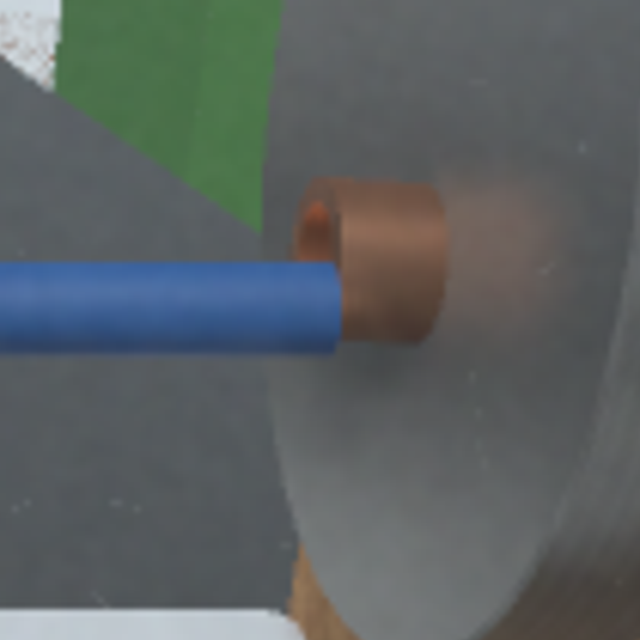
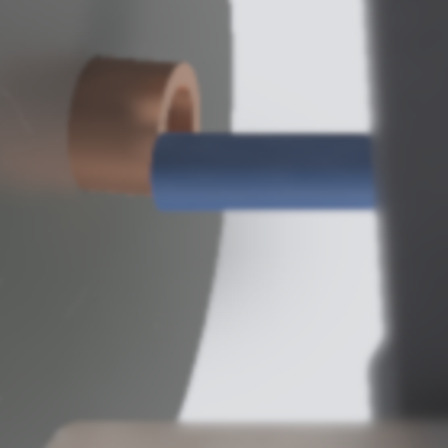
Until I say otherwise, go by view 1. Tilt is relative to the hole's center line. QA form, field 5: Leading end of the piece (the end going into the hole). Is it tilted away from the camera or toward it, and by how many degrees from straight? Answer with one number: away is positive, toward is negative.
-3°

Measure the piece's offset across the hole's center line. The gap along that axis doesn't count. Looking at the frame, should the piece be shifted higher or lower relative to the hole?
Higher

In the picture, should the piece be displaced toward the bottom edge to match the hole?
No

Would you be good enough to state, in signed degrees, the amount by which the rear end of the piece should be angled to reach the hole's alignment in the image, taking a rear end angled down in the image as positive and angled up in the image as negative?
-4°

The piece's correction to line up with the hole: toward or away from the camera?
Away

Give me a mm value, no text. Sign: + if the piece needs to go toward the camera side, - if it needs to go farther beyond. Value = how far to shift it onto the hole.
-14.5

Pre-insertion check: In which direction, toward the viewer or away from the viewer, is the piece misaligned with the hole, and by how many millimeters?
Toward the viewer, 14.5 mm
